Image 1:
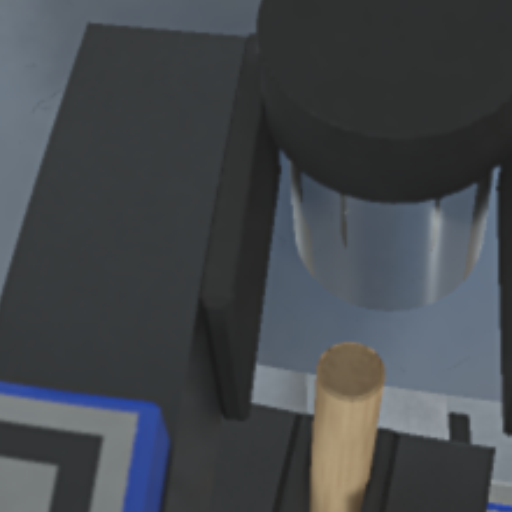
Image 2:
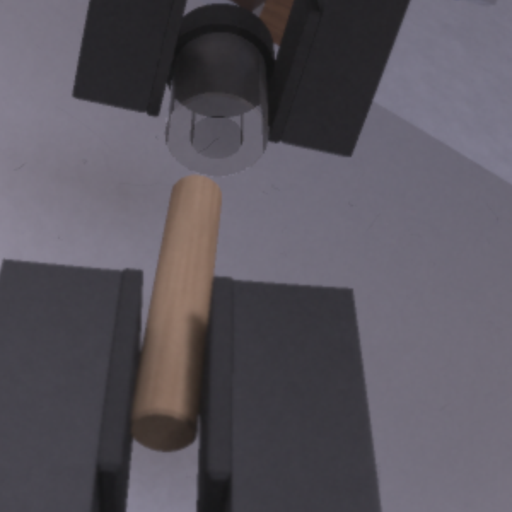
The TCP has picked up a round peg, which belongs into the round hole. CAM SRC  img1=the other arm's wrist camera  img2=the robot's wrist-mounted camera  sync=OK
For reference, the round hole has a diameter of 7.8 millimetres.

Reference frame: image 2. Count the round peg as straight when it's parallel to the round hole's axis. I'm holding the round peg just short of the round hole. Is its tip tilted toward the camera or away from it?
Away from the camera.

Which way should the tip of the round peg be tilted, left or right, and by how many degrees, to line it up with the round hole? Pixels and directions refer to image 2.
Left, 3 degrees

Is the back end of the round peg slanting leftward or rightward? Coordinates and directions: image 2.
It slants leftward.

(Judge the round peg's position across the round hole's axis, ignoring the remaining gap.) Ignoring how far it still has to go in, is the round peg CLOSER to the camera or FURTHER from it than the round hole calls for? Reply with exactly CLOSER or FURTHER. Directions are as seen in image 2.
CLOSER

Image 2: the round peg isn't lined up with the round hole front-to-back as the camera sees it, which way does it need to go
back, away from the camera

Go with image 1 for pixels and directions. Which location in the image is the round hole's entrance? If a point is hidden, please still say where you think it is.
(389, 231)

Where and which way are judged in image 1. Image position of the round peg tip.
(351, 369)

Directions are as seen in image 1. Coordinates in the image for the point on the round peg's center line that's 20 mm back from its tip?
(342, 453)

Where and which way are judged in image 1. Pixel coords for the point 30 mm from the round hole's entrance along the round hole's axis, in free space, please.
(384, 379)

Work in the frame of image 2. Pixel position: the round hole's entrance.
(216, 137)

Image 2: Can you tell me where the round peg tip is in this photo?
(196, 194)

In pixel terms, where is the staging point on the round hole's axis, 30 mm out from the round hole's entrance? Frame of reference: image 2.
(210, 284)

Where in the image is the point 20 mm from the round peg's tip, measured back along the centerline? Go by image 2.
(180, 302)

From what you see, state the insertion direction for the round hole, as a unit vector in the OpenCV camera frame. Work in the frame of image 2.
[-0.03, -0.62, 0.79]

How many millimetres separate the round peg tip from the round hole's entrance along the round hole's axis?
19 mm

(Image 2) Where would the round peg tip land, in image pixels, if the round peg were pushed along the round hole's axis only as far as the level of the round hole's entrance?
(202, 110)

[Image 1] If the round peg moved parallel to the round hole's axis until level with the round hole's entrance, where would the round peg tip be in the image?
(348, 273)

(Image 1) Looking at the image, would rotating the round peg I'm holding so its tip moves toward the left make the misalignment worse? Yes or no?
No

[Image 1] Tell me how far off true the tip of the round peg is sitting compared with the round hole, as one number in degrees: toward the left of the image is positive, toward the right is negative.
-4°
